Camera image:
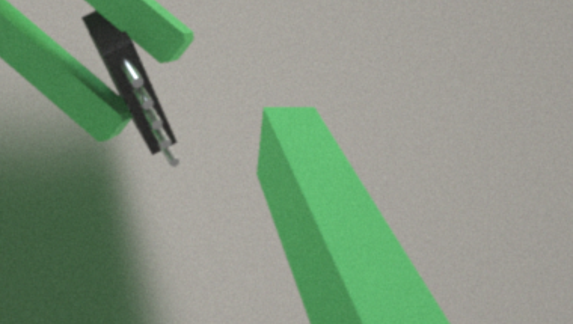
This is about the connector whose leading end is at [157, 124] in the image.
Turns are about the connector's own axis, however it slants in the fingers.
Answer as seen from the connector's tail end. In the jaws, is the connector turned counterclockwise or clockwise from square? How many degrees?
counterclockwise, 30°
